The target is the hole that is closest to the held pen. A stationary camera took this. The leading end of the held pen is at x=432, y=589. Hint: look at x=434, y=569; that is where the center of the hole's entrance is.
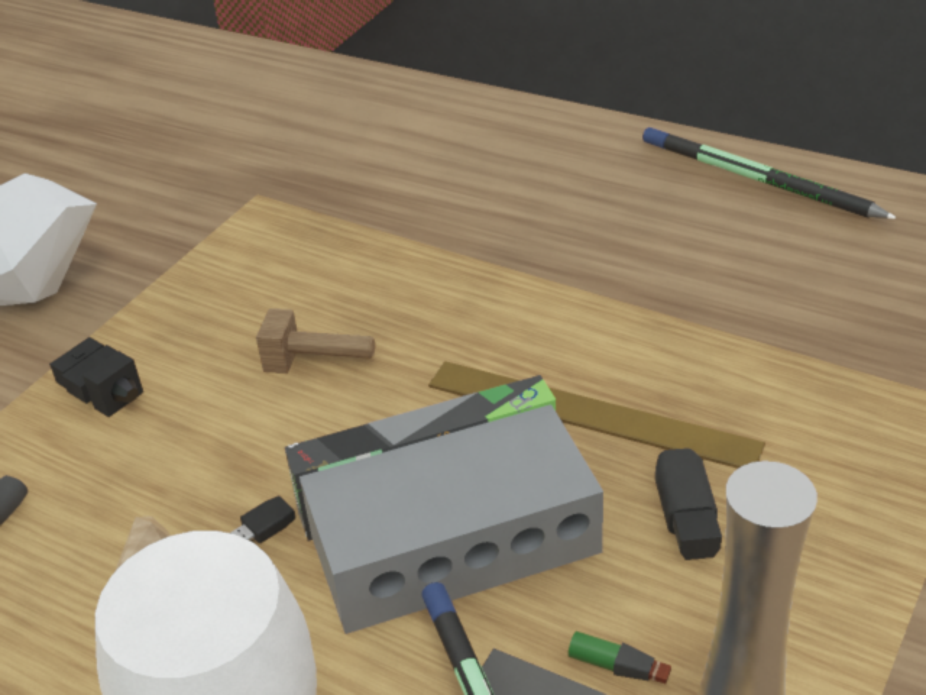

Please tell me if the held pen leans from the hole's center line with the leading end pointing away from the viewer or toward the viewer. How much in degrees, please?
0 degrees
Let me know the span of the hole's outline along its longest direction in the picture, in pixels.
37 px
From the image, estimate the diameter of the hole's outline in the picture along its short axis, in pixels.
23 px
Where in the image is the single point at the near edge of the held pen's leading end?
x=429, y=583
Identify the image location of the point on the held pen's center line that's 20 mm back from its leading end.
x=450, y=630
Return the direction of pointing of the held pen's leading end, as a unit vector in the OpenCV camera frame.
[-0.34, -0.60, 0.73]
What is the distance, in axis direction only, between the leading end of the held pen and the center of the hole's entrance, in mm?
7.7 mm
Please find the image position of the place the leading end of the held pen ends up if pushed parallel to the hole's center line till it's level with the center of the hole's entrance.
x=425, y=573
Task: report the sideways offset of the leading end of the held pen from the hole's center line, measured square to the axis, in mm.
3.6 mm
